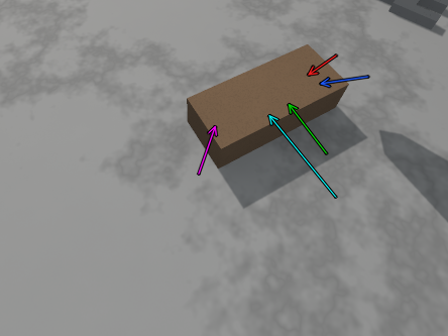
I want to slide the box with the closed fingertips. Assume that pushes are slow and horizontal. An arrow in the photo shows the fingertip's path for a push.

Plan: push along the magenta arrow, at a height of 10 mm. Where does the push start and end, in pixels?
From (198, 174) to (215, 126)

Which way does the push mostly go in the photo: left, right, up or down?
up

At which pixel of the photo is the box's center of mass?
(265, 103)

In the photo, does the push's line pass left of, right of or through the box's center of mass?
Left of it

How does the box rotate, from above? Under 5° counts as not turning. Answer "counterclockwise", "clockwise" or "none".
clockwise
